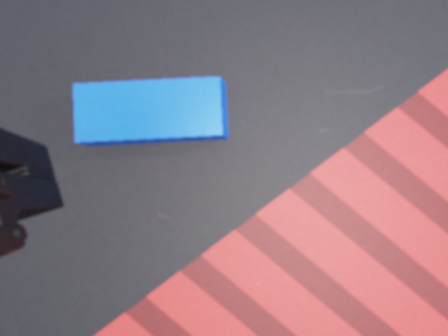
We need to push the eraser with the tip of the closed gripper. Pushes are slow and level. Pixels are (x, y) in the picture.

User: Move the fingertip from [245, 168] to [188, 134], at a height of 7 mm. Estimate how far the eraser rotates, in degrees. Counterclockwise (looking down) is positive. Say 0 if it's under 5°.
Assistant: 15
